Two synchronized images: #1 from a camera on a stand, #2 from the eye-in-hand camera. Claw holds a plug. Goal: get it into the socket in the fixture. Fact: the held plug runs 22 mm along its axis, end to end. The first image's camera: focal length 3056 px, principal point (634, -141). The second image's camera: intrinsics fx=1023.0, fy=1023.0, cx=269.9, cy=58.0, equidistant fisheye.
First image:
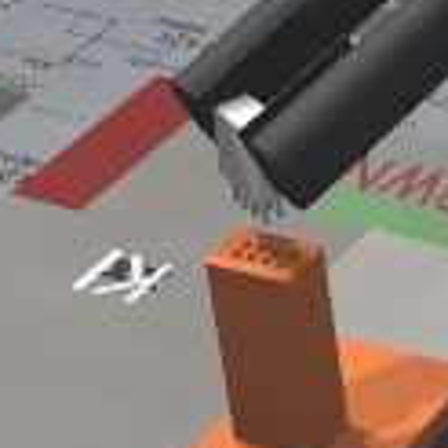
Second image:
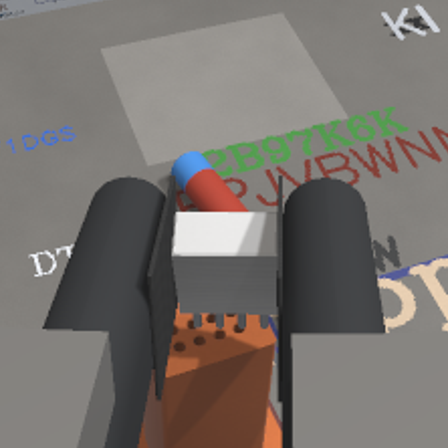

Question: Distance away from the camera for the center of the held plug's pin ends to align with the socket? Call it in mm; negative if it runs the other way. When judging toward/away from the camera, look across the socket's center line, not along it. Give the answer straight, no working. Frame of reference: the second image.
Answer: 2.6
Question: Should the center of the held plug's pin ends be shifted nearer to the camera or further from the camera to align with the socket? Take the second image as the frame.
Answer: further
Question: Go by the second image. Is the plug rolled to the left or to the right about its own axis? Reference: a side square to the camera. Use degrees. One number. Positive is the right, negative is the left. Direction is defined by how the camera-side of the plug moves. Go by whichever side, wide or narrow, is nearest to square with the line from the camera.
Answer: -5
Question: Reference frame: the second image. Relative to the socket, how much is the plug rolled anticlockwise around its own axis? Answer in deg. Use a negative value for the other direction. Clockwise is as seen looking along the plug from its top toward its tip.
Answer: -24
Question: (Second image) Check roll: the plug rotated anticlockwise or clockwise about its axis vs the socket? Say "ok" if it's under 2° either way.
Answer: clockwise
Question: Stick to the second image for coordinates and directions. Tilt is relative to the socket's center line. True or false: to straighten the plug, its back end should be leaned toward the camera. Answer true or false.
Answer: false
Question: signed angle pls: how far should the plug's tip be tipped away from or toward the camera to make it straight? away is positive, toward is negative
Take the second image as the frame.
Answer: -2°
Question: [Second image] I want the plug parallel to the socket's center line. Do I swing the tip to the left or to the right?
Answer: left
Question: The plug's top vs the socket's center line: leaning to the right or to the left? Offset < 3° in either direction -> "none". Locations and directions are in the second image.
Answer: left
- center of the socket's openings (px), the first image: (264, 254)
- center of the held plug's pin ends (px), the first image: (258, 208)
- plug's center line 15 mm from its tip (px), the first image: (253, 145)
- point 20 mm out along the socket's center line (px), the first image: (250, 168)
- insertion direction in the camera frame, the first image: [0.08, 0.89, 0.44]
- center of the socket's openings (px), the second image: (205, 328)
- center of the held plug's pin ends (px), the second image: (231, 316)
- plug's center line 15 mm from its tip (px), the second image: (227, 261)
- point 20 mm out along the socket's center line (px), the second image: (207, 255)
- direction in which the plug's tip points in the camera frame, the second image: [0.01, 0.74, 0.68]
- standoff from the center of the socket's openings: 7.8 mm
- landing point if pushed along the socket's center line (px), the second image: (230, 342)
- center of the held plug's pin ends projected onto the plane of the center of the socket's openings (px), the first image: (263, 241)
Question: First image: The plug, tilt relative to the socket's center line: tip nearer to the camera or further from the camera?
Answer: further
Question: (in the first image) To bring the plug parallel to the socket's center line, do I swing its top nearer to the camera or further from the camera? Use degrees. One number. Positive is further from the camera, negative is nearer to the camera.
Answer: 3
